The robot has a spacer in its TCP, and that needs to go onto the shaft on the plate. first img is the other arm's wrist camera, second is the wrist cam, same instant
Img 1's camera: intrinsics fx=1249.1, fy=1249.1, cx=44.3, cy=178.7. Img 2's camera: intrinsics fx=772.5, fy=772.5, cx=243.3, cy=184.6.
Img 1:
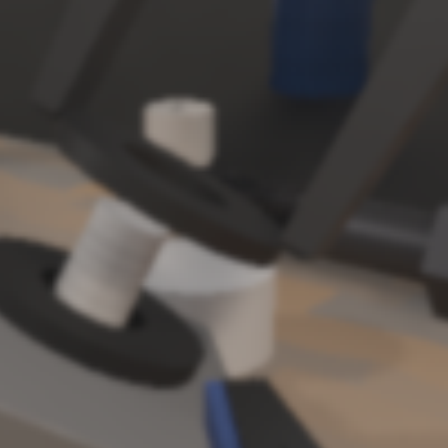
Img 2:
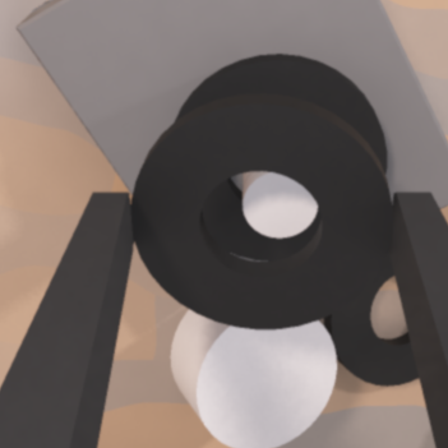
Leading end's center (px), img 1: [162, 197]
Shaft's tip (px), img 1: [134, 216]
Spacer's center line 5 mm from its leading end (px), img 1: [175, 176]
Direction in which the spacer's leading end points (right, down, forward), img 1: [-0.49, 0.85, 0.21]
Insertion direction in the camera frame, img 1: [-0.42, 0.88, 0.23]
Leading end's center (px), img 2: [261, 212]
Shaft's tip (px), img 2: [280, 205]
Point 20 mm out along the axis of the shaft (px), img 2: [284, 254]
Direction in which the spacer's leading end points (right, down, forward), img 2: [0.06, -0.47, 0.88]
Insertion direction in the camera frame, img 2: [0.00, -0.44, 0.90]
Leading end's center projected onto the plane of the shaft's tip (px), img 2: [261, 197]
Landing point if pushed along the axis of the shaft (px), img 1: [147, 227]
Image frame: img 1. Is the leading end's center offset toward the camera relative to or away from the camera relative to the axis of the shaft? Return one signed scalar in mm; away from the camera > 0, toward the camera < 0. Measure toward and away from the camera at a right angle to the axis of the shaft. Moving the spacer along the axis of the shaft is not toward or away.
-3.0
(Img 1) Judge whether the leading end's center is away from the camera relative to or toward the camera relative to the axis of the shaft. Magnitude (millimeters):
3.0 mm toward
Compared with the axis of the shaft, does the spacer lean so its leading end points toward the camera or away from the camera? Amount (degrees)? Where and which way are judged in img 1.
1° toward
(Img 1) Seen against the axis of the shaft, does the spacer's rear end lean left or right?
Right
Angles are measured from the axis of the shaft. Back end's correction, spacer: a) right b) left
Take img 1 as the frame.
b
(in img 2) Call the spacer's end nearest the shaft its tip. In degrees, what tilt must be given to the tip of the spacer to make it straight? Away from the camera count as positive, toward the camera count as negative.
+2°
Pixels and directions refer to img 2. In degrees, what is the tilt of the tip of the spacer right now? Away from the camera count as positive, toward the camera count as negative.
-2°
